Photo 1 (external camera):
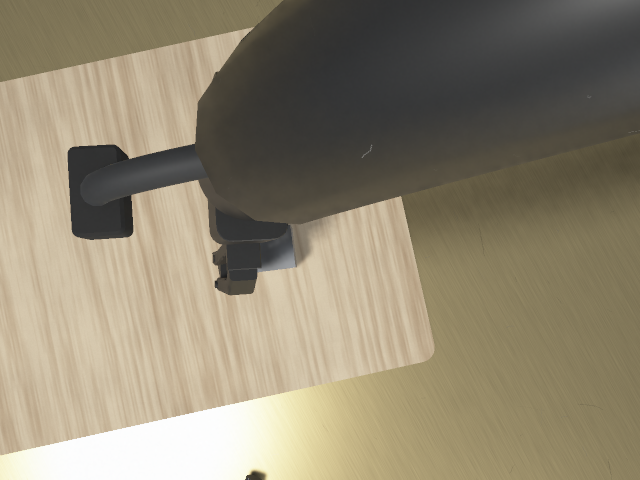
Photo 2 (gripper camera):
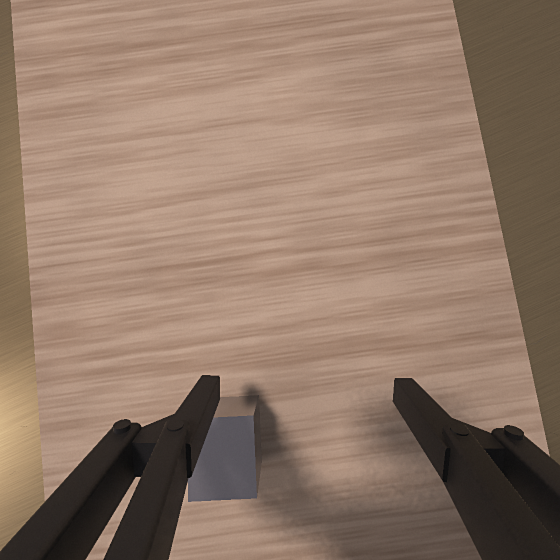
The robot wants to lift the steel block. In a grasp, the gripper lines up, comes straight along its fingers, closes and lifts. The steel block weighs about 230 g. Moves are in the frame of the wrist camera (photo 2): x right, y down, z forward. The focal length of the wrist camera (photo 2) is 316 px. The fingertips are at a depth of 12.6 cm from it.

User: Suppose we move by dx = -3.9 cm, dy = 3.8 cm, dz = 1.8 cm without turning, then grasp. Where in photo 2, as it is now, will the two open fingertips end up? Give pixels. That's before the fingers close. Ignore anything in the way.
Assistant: (142, 456) and (293, 459)

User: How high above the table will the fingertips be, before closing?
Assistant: 1.7 cm

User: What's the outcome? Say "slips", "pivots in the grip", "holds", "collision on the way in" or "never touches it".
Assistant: holds

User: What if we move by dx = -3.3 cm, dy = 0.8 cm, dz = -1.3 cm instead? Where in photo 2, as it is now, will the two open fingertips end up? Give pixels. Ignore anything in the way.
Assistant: (121, 421) and (314, 424)

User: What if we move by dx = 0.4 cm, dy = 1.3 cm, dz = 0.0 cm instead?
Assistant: (229, 420) and (402, 423)
